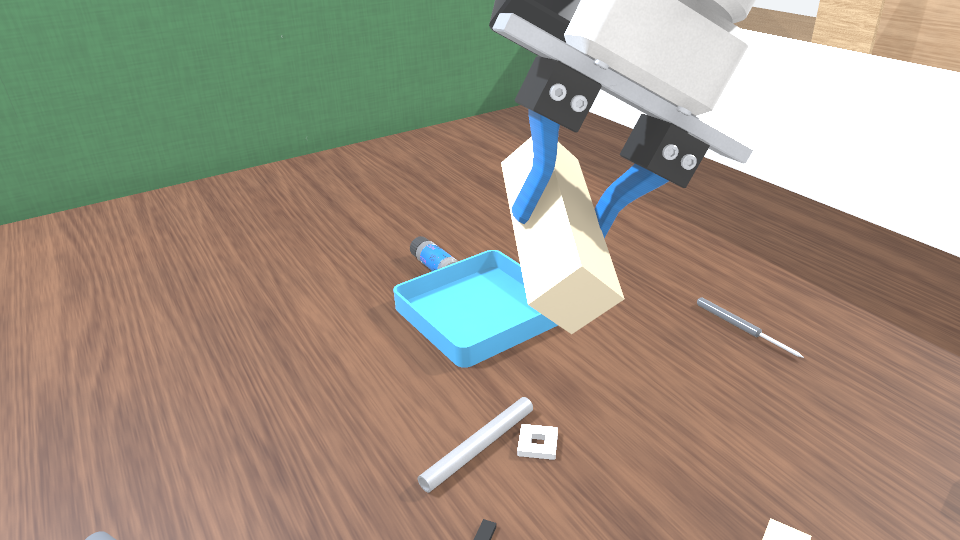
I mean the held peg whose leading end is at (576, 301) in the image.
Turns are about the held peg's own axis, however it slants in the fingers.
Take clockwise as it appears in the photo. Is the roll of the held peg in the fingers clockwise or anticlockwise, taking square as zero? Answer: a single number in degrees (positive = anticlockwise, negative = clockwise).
-16.0
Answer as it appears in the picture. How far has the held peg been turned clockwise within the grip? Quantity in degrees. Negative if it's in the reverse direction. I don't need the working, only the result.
16.0
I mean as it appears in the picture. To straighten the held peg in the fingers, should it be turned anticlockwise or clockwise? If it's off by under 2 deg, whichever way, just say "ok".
anticlockwise
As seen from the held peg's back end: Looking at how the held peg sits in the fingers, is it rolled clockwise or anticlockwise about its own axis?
anticlockwise
